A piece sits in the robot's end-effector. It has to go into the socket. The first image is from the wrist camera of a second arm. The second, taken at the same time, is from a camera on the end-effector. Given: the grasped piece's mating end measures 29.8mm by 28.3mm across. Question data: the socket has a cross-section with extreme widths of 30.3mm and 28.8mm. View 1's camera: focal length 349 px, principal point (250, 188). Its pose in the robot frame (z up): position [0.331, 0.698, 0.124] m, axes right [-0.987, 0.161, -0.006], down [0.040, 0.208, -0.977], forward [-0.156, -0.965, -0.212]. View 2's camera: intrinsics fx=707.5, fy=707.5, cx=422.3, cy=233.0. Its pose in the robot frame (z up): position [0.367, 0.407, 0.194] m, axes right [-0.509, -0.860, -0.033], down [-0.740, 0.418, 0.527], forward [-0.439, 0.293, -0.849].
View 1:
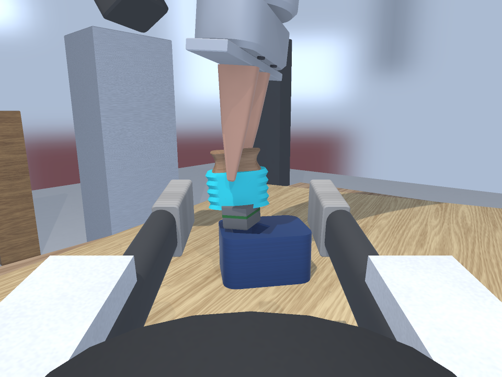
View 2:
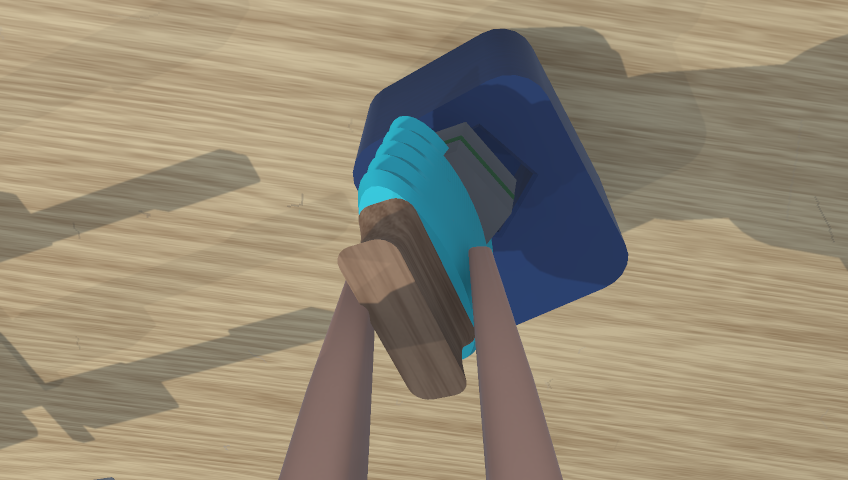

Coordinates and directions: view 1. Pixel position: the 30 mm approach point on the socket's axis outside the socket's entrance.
(248, 189)
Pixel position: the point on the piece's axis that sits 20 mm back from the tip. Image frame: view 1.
(238, 197)
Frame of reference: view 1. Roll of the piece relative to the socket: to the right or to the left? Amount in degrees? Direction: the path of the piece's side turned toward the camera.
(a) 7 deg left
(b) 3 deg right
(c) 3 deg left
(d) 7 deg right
a
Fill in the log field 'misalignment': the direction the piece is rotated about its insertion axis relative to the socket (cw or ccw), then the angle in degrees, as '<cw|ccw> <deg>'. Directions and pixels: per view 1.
cw 7
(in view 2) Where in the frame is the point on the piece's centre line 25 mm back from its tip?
(434, 232)
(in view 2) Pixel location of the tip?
(451, 177)
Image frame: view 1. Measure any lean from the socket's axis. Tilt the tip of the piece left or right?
Left
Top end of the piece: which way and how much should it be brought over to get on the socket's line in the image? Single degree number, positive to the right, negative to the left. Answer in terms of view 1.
3°
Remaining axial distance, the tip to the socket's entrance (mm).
5.0 mm
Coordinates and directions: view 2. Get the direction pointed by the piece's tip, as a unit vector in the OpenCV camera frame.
[0.18, -0.53, 0.83]
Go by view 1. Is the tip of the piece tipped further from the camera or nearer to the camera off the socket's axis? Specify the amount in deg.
8 deg further
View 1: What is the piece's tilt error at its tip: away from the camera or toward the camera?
The tip is off by 8° away from the camera.
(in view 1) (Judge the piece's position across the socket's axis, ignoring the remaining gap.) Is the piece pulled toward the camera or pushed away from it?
pulled
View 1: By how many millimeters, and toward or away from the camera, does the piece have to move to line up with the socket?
2.4 mm away from the camera.
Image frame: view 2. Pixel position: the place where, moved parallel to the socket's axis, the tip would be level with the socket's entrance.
(451, 168)
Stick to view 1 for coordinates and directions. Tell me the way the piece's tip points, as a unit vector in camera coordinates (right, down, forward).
[0.05, 0.94, 0.35]
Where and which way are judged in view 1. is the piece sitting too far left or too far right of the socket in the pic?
too far left
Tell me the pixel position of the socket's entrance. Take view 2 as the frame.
(469, 187)
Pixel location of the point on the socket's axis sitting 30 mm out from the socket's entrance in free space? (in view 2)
(473, 253)
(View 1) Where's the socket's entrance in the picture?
(248, 227)
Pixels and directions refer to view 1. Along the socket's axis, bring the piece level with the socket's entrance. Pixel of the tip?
(240, 228)
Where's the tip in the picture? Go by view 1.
(240, 222)
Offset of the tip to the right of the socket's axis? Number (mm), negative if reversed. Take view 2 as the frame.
-4.5
